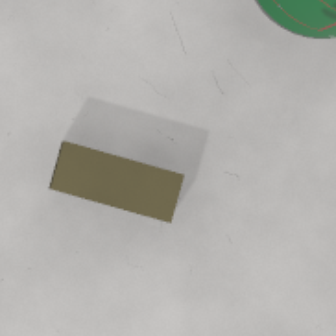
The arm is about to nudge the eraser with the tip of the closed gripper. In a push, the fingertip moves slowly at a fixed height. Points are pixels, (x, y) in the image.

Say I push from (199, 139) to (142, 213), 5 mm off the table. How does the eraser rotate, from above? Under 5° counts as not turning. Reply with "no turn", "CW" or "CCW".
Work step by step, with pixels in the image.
In the image, it goes mostly down.
The center of mass is at (115, 181).
The push's line passes right of the center of mass.
Pushing down, right of the center of mass, turns it clockwise.
Answer: CW
